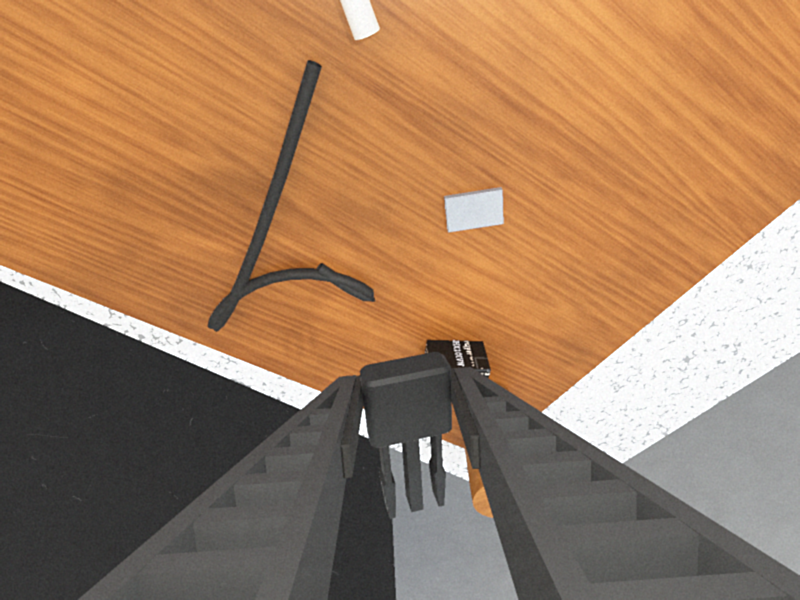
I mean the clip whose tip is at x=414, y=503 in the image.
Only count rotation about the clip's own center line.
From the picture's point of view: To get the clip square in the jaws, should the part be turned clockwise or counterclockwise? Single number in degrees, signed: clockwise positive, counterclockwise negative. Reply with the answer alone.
12

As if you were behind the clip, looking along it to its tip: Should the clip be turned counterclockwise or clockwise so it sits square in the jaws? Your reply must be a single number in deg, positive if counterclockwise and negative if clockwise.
-12
